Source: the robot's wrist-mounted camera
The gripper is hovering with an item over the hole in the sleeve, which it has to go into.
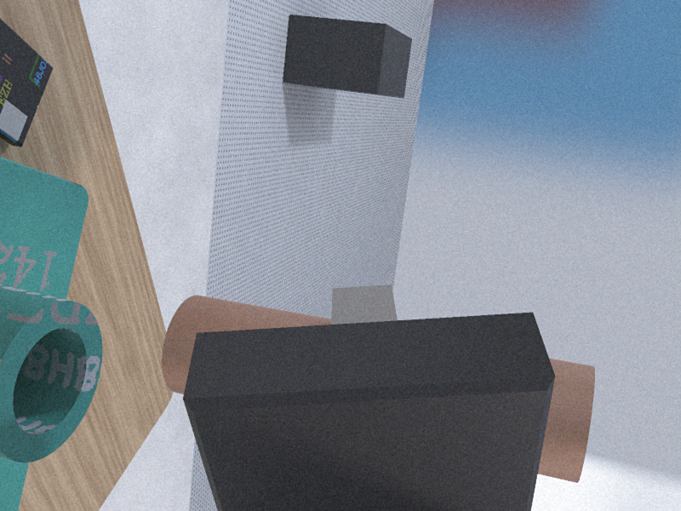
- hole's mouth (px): (52, 380)
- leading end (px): (189, 343)
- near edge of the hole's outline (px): (17, 374)
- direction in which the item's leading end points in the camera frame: [-0.95, -0.15, 0.28]
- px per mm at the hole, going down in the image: 5.8

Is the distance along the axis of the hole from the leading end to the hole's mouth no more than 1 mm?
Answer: no
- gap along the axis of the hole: 19.1 mm
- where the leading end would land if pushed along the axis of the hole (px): (100, 323)

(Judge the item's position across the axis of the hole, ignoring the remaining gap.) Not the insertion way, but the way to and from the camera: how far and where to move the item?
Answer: 9.1 mm closer to the camera

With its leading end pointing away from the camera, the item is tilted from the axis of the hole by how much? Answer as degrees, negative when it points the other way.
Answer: 2

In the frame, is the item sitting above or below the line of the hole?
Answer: Above

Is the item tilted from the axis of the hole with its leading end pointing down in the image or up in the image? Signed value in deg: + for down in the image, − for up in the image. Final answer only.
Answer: 1
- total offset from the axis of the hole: 15.2 mm
